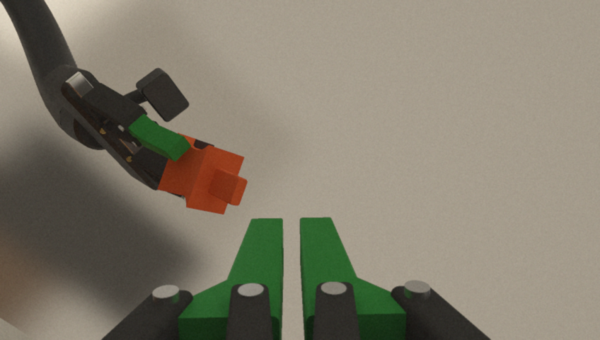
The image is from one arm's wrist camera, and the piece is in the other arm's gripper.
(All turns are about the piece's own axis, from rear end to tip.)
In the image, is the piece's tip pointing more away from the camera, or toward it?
toward
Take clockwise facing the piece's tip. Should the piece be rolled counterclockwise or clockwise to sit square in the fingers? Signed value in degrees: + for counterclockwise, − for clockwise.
-30
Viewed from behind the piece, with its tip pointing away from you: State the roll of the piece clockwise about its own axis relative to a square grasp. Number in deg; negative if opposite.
30
